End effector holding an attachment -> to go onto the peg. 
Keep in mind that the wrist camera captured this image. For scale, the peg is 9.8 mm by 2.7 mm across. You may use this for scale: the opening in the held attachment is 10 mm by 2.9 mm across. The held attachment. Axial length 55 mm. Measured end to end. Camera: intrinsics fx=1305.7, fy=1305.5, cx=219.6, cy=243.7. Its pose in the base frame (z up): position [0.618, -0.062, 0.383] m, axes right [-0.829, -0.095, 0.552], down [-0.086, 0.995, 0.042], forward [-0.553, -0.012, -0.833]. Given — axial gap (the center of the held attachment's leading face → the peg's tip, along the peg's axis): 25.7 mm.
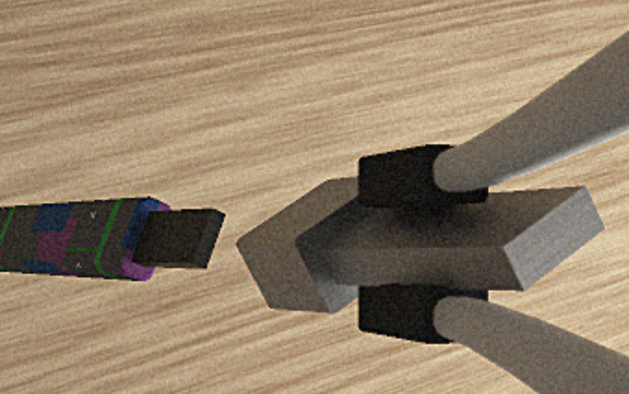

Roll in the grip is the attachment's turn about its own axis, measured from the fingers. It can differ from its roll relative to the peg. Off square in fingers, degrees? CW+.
-30.6°
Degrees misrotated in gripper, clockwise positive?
-30.6°
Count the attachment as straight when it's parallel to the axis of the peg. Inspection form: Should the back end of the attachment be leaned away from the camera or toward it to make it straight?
The back end should be leaned 1.7° away from the camera.
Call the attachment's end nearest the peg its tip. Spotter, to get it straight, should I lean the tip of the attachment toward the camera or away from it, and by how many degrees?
Toward the camera, 1.7°
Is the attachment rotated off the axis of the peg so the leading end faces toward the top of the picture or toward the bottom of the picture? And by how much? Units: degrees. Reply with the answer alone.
0.8° down
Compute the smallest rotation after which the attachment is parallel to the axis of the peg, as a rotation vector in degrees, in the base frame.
[-1, -2, 0]
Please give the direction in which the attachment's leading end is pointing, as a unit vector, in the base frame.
[-0.13, 0.04, -0.99]
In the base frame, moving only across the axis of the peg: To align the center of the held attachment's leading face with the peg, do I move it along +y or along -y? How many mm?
0.5 mm -y
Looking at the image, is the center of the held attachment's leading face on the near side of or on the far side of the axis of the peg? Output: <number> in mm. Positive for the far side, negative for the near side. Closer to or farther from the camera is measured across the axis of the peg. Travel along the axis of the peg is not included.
1.6
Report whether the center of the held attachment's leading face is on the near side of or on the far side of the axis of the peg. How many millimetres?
1.6 mm to the far side
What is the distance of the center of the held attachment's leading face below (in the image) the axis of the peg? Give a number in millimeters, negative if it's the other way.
0.7
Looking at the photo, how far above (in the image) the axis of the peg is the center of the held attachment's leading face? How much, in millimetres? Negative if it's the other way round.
-0.7
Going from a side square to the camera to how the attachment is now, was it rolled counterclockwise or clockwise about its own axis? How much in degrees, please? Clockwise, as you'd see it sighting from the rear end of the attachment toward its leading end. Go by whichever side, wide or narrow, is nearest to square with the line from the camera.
29.5° counterclockwise
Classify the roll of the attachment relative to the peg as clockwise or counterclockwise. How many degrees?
37.3° clockwise
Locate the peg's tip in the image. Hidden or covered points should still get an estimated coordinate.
(209, 238)
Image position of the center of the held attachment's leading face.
(300, 243)
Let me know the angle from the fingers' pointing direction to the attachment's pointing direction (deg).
12.5
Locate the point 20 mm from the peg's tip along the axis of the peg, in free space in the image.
(271, 238)
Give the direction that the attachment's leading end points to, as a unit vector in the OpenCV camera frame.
[-0.44, 0.01, 0.90]
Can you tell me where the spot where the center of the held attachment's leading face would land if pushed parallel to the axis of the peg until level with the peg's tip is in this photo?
(218, 243)
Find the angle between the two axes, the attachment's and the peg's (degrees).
1.9
